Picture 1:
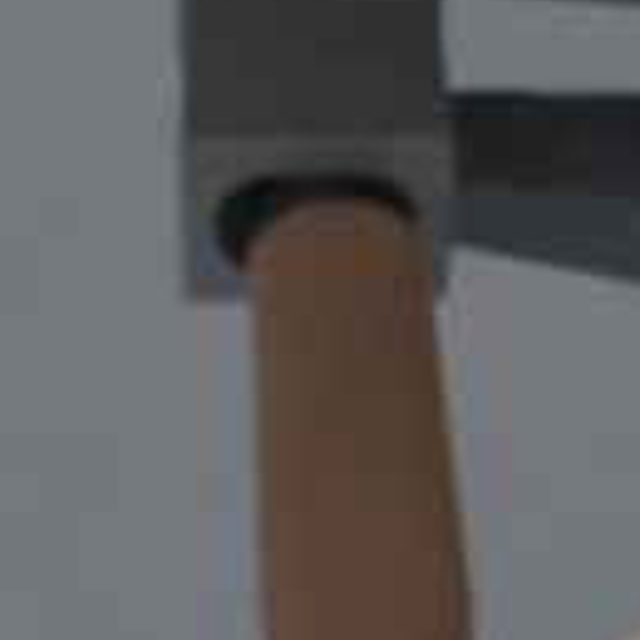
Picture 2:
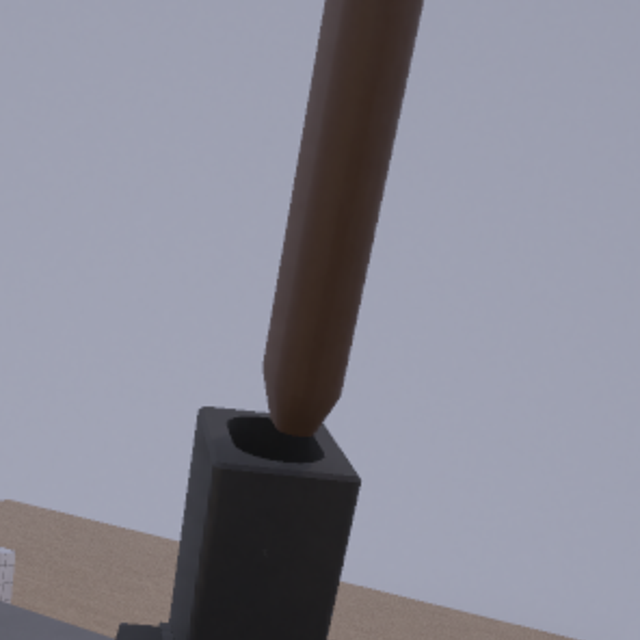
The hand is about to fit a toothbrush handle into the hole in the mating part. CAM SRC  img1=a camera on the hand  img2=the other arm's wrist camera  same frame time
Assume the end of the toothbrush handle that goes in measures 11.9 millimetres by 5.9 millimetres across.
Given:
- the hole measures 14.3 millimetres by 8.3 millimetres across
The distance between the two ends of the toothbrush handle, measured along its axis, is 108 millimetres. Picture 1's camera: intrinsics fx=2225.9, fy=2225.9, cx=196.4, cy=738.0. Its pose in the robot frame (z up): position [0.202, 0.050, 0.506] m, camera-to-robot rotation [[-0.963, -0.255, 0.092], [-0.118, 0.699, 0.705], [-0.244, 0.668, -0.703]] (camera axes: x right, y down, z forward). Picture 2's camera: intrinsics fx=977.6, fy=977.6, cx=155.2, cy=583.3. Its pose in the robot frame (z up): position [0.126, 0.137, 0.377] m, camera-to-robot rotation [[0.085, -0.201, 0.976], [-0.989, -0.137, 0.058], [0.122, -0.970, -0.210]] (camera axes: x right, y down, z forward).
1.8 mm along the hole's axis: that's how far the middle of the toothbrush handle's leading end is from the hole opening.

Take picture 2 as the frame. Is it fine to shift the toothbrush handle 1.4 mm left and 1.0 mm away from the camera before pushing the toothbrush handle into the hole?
Yes. It's already straight, so go ahead.
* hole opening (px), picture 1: [316, 226]
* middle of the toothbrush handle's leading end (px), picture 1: [335, 226]
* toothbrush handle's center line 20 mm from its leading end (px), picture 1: [349, 396]
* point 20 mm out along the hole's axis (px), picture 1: [320, 395]
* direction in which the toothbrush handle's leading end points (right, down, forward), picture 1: [0.00, -0.69, 0.72]
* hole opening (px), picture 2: [273, 438]
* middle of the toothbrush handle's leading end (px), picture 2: [292, 424]
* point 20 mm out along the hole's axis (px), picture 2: [313, 208]
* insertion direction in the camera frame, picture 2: [-0.12, 0.90, 0.42]
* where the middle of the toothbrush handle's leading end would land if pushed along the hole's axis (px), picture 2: [288, 443]
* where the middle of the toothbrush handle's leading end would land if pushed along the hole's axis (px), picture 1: [335, 211]
